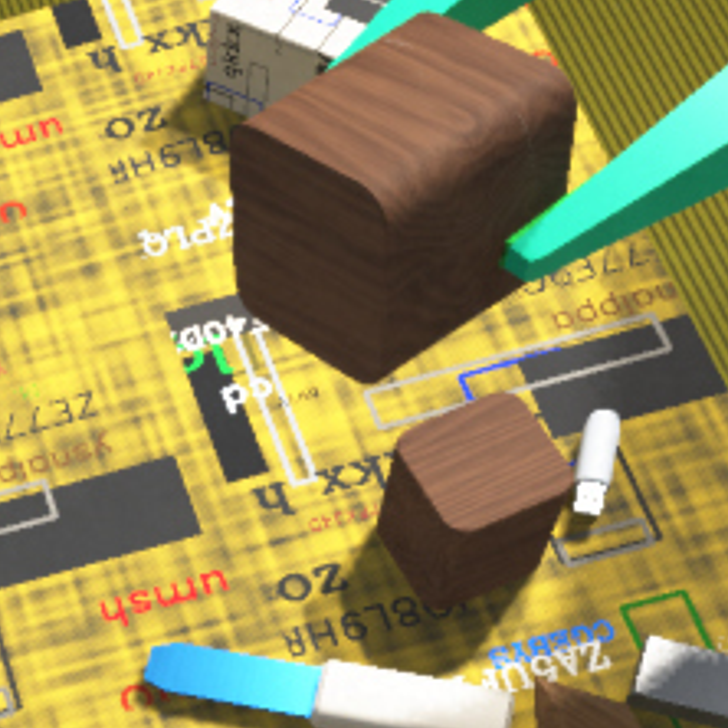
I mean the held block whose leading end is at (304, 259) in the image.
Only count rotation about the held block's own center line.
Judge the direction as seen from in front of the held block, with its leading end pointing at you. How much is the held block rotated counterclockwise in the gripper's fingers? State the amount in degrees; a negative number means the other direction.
13
